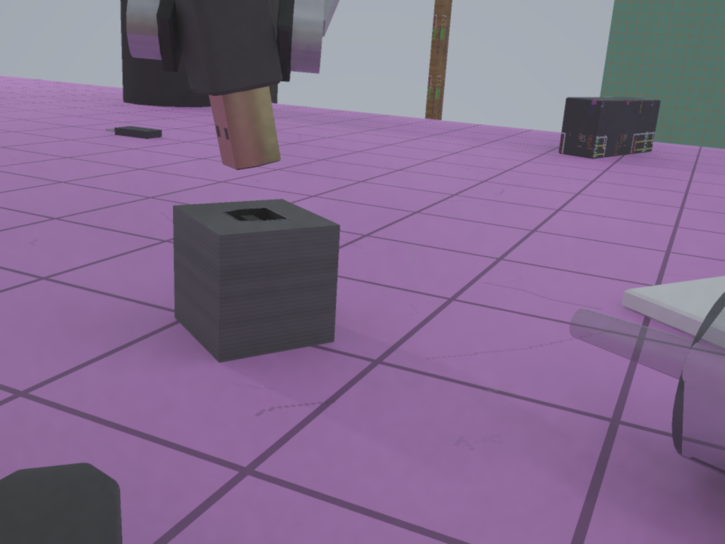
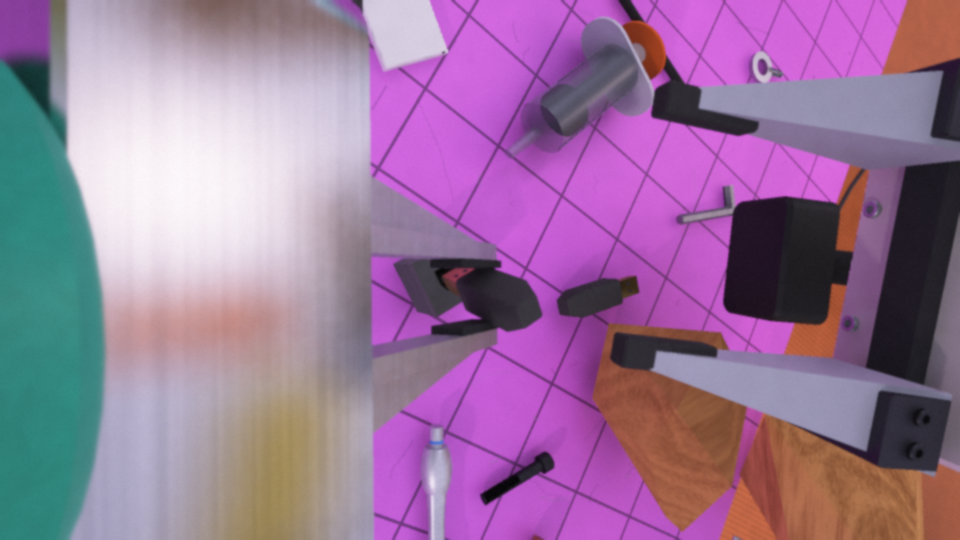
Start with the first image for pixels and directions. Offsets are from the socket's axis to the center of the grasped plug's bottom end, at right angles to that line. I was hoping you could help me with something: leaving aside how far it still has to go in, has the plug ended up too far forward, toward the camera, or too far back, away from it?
back

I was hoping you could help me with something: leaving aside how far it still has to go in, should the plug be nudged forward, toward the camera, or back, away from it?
forward

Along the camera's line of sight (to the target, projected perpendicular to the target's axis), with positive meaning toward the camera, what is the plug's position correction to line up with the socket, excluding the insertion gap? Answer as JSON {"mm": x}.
{"mm": 1.7}

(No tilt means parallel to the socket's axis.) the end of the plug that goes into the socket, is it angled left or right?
right

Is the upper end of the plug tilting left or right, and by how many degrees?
Left, 10.9 degrees

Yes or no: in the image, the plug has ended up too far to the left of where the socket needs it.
Yes

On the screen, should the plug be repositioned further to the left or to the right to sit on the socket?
It should be repositioned further to the right.

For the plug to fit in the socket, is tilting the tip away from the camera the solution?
No
